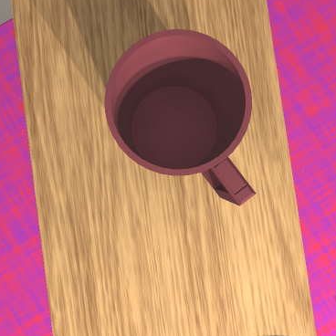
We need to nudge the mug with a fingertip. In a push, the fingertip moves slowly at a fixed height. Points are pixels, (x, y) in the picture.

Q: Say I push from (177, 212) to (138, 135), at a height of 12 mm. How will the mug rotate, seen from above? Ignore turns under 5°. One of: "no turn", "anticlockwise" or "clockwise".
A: clockwise
